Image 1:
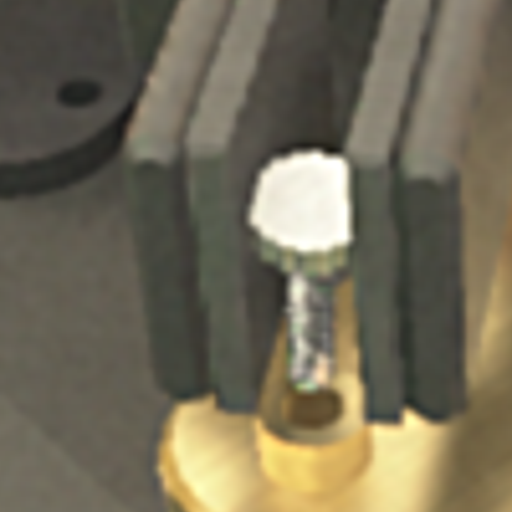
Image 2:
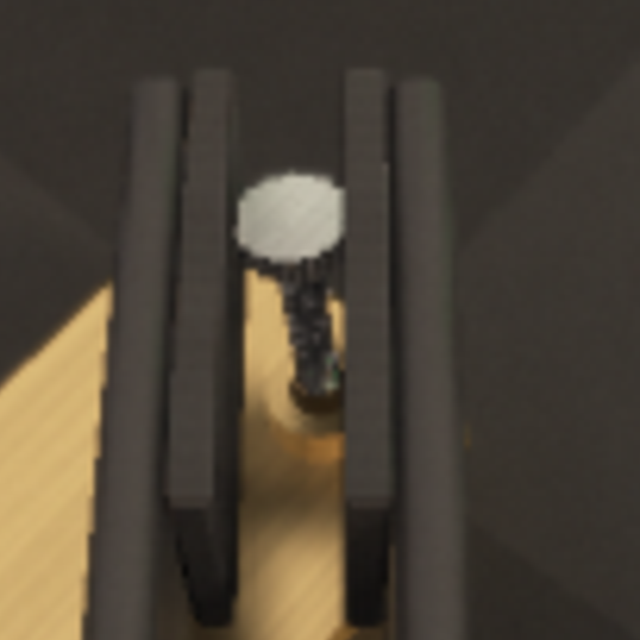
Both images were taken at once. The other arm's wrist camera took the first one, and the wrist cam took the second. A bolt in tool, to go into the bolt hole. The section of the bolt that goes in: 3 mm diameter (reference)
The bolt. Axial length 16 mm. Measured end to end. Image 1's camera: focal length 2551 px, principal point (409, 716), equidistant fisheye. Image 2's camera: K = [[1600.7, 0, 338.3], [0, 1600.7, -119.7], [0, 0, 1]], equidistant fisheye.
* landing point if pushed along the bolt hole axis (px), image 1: (314, 401)
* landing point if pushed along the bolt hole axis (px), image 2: (319, 396)
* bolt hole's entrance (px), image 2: (319, 390)
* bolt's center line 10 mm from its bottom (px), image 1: (310, 270)
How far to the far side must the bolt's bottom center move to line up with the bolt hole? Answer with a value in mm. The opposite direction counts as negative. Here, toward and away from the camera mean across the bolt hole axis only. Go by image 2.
+1
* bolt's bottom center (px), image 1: (311, 370)
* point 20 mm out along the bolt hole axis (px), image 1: (291, 155)
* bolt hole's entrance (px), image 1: (313, 407)
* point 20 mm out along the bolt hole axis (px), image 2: (315, 238)
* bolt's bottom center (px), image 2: (319, 379)
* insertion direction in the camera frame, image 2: [0.00, 0.70, 0.71]
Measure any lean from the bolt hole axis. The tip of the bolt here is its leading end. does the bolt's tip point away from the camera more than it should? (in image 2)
no
